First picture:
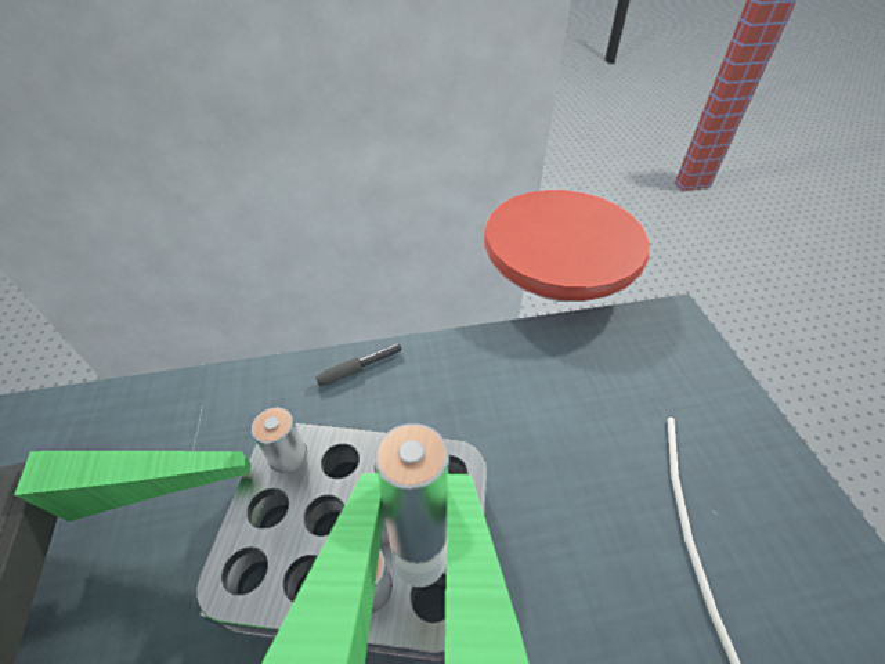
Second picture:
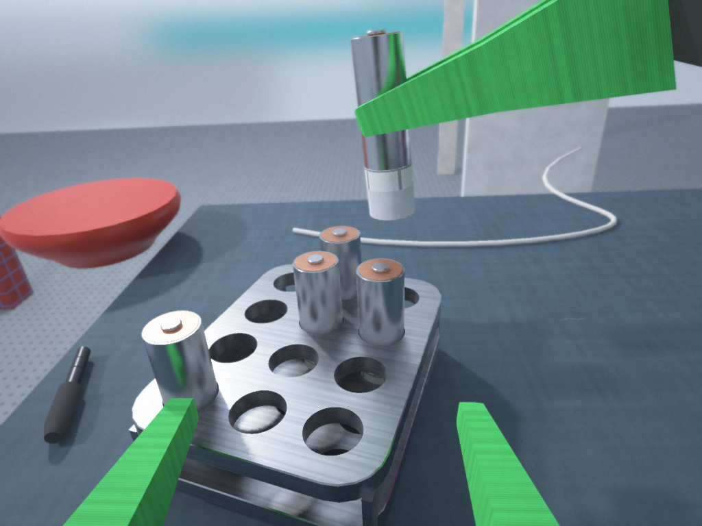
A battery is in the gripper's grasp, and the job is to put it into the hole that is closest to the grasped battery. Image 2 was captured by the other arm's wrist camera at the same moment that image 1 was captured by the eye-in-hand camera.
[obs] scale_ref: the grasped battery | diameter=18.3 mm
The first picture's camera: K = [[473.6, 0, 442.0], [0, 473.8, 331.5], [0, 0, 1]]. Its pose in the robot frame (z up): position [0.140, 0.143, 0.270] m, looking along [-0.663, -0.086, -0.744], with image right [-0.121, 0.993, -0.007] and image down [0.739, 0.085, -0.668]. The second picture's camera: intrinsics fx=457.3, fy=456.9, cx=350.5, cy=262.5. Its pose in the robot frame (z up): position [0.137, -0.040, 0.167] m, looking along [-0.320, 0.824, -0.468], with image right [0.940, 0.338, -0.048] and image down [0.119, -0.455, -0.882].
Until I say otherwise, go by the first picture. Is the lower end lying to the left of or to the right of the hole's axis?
left

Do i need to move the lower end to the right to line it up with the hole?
yes

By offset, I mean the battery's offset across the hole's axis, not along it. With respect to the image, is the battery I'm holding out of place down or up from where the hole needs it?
up

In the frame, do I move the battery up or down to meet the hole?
down

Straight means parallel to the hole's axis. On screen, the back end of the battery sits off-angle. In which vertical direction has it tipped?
Up

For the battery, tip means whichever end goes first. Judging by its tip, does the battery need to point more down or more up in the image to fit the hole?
up
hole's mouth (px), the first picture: [433, 595]
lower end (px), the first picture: [420, 558]
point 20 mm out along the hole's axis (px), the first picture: [432, 582]
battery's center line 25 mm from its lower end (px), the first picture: [417, 525]
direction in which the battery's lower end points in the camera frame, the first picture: [0.00, 0.73, 0.69]
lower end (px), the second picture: [392, 212]
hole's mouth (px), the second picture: [398, 297]
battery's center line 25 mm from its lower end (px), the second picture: [386, 151]
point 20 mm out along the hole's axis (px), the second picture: [398, 258]
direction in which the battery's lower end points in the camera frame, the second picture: [0.12, 0.89, 0.44]
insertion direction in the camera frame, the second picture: [0.05, 0.88, 0.47]
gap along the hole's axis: 43 mm
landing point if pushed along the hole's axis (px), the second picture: [393, 301]
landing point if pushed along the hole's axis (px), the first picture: [424, 590]

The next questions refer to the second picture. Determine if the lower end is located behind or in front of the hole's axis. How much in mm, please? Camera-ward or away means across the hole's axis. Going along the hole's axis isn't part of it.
3 mm in front

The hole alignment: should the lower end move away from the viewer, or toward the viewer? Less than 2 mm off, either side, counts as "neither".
away
